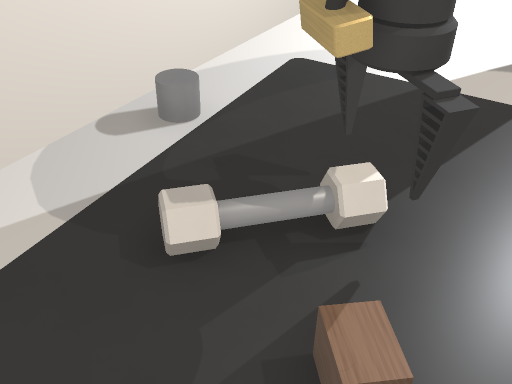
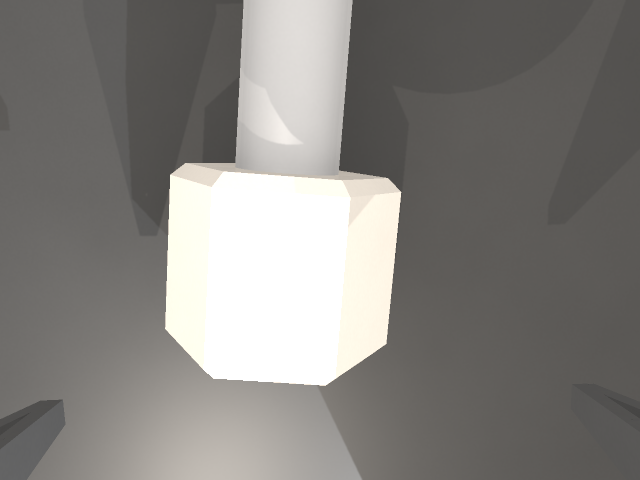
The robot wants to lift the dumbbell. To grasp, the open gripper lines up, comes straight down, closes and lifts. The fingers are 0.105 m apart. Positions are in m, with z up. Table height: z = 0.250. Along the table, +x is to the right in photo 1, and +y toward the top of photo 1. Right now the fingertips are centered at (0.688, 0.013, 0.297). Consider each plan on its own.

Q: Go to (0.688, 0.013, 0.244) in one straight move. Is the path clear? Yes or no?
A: No

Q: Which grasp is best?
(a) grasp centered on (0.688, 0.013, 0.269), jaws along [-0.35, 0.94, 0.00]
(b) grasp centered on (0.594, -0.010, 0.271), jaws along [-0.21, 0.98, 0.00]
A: (b)

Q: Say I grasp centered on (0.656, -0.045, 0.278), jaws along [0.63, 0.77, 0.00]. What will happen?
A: A finger hits the dumbbell on the way in.

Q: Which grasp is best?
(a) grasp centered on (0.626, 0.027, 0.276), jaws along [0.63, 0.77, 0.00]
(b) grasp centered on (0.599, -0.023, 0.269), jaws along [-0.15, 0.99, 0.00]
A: (b)

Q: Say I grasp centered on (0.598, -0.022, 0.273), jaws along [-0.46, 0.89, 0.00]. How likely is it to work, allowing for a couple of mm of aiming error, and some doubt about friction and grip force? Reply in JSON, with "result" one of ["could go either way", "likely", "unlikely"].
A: {"result": "could go either way"}

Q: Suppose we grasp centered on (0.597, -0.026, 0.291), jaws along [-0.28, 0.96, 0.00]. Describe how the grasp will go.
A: The fingers miss it, and close on air.

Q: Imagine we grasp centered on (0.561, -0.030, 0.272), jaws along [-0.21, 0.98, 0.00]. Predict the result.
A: It swings in the fingers, since they grip too far from its center of mass.

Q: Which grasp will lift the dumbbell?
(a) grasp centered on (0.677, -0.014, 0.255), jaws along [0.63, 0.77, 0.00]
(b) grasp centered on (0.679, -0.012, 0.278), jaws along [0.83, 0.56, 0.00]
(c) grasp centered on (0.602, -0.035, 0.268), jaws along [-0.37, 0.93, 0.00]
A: (c)

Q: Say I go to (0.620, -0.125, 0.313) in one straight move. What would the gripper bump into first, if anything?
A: Nothing

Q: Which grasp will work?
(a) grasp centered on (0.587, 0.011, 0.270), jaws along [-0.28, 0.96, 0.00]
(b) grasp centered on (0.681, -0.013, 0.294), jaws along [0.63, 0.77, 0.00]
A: (a)
